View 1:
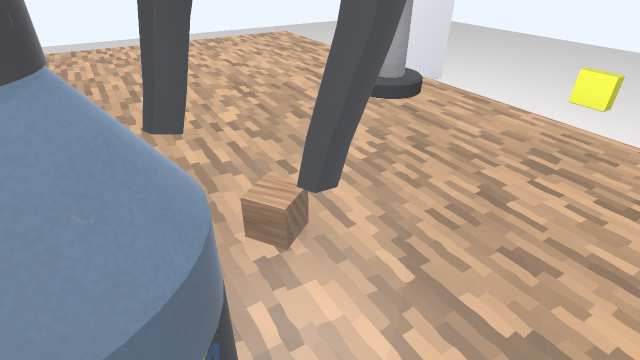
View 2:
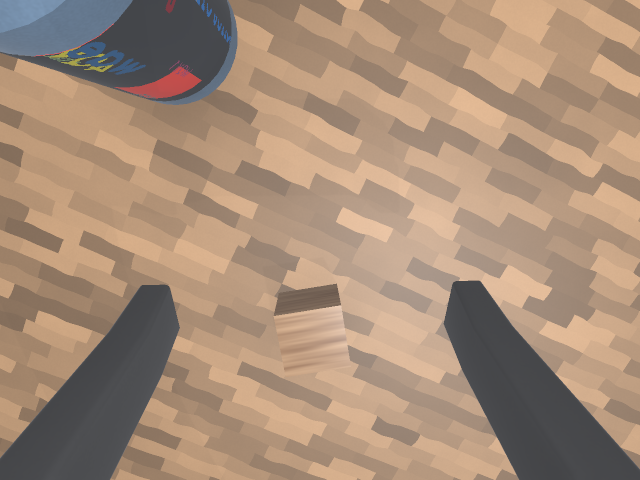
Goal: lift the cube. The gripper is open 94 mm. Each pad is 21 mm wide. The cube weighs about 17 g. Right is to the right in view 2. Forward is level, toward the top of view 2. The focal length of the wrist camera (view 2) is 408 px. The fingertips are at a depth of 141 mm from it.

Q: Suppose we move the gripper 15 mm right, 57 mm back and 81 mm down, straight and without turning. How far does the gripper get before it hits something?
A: About 81 mm
